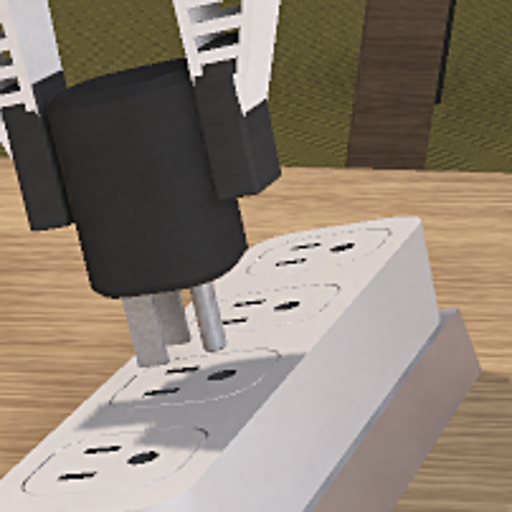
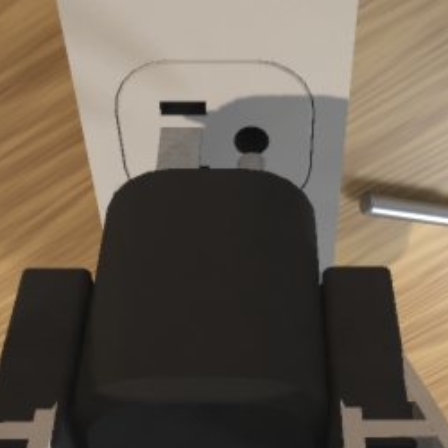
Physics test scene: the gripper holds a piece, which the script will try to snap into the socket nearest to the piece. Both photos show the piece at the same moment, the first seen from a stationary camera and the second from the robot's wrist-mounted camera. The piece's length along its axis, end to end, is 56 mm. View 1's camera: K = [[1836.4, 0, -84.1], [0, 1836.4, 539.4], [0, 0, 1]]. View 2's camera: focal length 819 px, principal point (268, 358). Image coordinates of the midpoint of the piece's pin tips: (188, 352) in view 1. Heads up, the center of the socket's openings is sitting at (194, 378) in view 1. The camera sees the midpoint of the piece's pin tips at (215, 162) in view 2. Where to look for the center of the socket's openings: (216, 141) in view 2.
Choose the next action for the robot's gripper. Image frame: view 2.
It's lined up and straight, so slide it straight in.
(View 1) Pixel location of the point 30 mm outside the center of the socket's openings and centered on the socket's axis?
(161, 237)
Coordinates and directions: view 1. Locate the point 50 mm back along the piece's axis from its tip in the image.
(131, 110)
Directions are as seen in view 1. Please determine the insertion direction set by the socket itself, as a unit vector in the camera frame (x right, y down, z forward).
[0.27, 0.90, 0.33]
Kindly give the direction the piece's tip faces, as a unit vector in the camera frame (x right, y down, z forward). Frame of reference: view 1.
[0.27, 0.91, 0.33]
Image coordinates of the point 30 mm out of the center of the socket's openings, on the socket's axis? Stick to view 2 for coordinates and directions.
(210, 268)
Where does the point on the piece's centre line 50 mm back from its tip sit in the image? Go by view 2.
(204, 413)
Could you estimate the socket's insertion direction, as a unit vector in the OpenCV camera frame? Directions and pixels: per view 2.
[-0.01, -0.78, 0.63]
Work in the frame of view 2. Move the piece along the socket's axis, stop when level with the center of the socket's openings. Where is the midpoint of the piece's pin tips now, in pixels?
(216, 141)
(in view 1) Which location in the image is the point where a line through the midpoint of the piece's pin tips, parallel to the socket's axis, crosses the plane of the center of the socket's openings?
(195, 378)
